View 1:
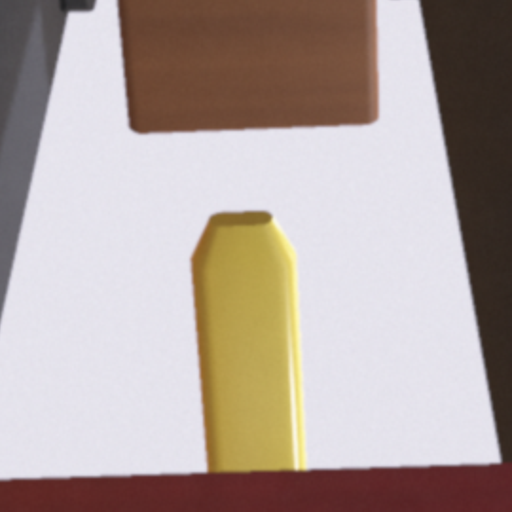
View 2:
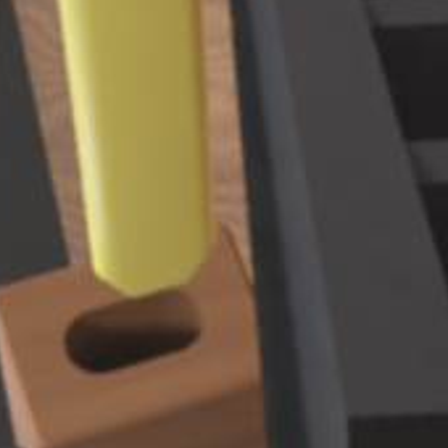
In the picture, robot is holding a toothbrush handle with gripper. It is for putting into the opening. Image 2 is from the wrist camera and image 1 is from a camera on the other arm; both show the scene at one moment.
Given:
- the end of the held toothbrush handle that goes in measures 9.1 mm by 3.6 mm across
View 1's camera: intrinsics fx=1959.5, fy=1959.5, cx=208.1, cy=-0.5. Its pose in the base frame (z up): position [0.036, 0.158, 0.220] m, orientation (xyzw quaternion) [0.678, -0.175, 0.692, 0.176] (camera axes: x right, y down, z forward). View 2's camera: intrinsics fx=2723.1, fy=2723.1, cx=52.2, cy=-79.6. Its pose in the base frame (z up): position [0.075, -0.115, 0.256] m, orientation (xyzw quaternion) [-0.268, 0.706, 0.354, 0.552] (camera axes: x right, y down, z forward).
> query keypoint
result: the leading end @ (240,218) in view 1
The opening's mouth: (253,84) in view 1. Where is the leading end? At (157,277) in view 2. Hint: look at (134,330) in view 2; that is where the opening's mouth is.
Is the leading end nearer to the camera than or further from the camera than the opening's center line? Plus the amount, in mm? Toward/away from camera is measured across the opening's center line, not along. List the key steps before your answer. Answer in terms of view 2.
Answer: View 2: leading end at (157,277), opening at (134,330)
View 1: leading end at (240,218), opening at (253,84)
Let g be the gap along the axis, d the offset away from view 2's camera, and s the offset to the right in view 2
s ≈ 2.2 mm
In view 2 it looks 3.7 mm out along the axis: 0.47 g + 0.88 d - 0.01 s = 3.7
In view 1 it looks 11.2 mm out along the axis: 0.85 g - 0.51 d + 0.1 s = 11.2
Solving: g = 11.7 mm, d = -2.0 mm
Final answer: 2.0 mm nearer
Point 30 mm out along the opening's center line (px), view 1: (270,368)
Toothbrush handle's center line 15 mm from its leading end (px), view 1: (249,357)
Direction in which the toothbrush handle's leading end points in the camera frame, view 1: [-0.06, -0.87, -0.48]
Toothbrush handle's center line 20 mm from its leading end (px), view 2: (144,134)
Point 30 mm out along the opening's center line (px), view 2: (111,127)
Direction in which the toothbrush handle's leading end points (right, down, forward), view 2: [0.08, 0.59, 0.80]
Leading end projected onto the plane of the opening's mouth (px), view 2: (164,350)
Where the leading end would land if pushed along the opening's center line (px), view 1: (233,100)
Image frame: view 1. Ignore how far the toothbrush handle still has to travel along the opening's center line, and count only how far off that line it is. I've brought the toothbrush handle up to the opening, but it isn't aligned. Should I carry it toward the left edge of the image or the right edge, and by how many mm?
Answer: The right edge, 1.8 mm
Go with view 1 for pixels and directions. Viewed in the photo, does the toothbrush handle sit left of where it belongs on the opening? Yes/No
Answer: Yes
